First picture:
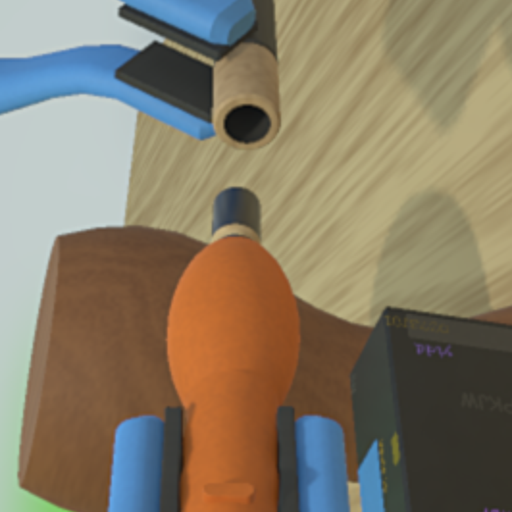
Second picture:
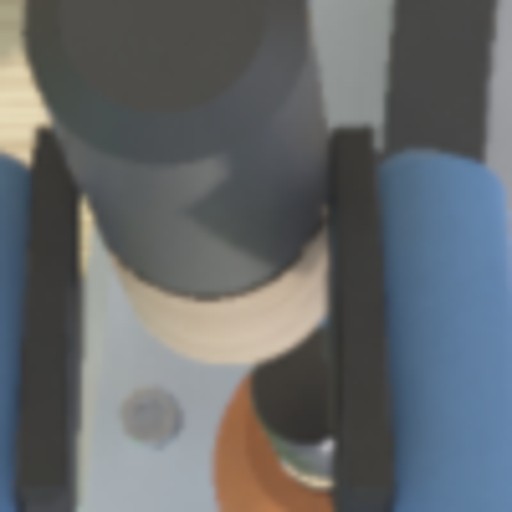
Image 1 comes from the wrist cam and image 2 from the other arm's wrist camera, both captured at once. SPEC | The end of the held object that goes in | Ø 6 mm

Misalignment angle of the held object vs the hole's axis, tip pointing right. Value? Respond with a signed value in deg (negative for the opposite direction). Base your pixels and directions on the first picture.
1

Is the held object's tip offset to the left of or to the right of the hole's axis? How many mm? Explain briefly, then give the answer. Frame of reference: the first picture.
Tip at (236, 205), hole at (247, 124)
Gap along the axis ≈ 22.2 mm
Pushed straight in, it lands at (236, 108)
Its miss has a component of 10.8 px left
Scale that way ≈ 7.18 px/mm
Offset = 10.8 / 7.18 = 1.5 mm
Answer: left, 1.5 mm

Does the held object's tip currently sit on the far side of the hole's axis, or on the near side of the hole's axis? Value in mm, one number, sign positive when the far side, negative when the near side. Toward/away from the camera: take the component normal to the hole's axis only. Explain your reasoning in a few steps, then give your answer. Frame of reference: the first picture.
The first picture: tip at (236, 205), hole at (247, 124)
The second picture: tip at (310, 385), hole at (231, 252)
Let g be the gap along the axis, d the offset away from the first picture's camera, and s the offset to the right in the first picture
s ≈ -1.5 mm
In the first picture it looks 10.2 mm out along the axis: 0.56 g + 0.83 d + 0.01 s = 10.2
In the second picture it looks 1.9 mm across the axis (right is positive): -0.93 d + 0.38 s = 1.9
Solving: g = 22.2 mm, d = -2.7 mm
Answer: -2.7

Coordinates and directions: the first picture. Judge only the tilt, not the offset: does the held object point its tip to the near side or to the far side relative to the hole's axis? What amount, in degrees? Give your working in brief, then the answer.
If it were straight, the held object would be seen about 37° from end-on
It's seen about 34° from end-on
Its tail end leans 37 - 34 = 3° to the near side, so its tip points to the far side
Answer: far side, 3 deg
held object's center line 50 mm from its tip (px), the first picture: (229, 498)
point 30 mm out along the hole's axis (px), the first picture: (249, 261)
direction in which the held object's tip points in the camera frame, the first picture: [0.02, -0.57, 0.82]
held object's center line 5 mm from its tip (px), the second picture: (319, 405)
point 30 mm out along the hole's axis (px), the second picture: (265, 376)
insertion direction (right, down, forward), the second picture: [-0.06, -0.37, -0.93]
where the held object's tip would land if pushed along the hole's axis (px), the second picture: (290, 294)

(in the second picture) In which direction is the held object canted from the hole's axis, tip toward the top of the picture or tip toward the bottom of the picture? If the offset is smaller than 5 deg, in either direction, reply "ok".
ok

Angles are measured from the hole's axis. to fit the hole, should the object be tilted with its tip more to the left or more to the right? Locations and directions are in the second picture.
right

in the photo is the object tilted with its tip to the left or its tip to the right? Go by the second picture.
left
